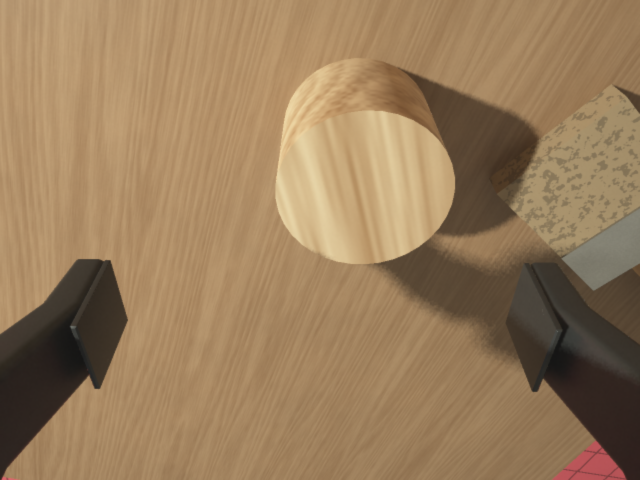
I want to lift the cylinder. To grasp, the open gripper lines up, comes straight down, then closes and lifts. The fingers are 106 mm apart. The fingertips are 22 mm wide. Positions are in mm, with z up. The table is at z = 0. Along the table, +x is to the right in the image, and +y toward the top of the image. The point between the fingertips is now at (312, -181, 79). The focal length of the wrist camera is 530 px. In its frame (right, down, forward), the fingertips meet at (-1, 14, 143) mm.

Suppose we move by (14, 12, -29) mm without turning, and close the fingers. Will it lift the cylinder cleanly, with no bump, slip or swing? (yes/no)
no
